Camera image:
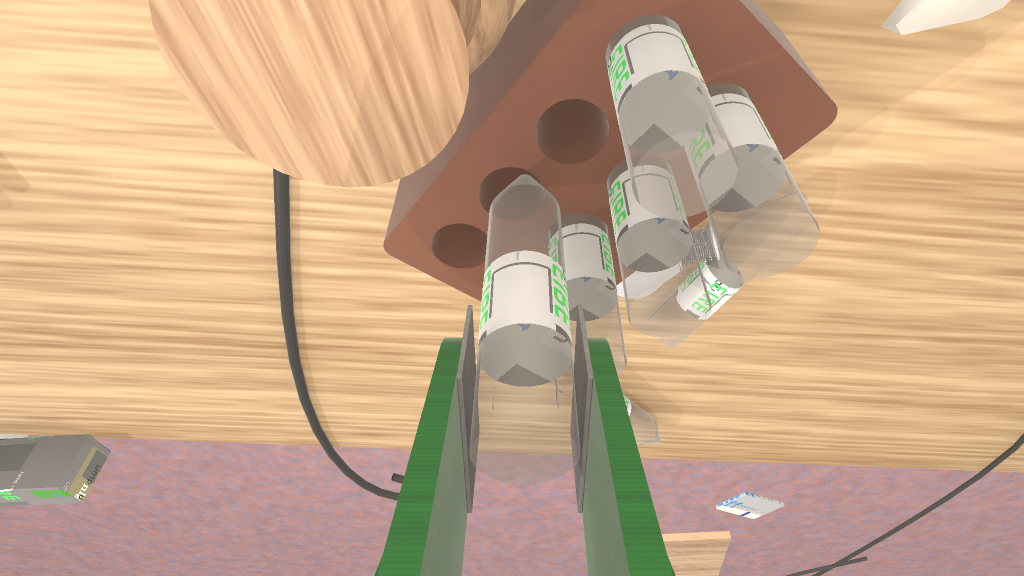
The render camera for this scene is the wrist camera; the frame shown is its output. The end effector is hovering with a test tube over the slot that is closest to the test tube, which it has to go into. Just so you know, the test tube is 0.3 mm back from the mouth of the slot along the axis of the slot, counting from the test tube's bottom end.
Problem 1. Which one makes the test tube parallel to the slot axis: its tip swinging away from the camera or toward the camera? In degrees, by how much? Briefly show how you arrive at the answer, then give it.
If it were straight, the test tube would be seen about 36° from end-on
It's seen about 31° from end-on
Its rear end leans 36 - 31 = 5° toward the camera, so its tip points away from the camera
Answer: Toward, 5°
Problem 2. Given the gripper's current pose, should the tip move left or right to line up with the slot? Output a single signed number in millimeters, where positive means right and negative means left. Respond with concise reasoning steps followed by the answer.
Tip at [524, 181], slot at [511, 195]
Gap along the axis ≈ 0.3 mm
Pushed straight in, it lands at [524, 180]
Its miss has a component of 12.8 px right
Scale that way ≈ 4.46 px/mm
Offset = 12.8 / 4.46 = 2.9 mm
Answer: -2.9
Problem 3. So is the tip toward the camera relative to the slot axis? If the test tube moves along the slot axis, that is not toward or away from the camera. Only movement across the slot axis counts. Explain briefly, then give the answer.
Tip at [524, 181], slot at [511, 195]
Gap along the axis ≈ 0.3 mm
Pushed straight in, it lands at [524, 180]
Its miss has a component of 14.7 px toward the camera
Scale that way ≈ 3.63 px/mm
Offset = 14.7 / 3.63 = 4.0 mm
Answer: Yes
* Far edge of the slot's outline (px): [511, 220]
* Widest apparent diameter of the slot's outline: 67 px
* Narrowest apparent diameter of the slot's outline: 53 px
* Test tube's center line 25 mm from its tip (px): [524, 251]
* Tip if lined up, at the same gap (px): [511, 195]
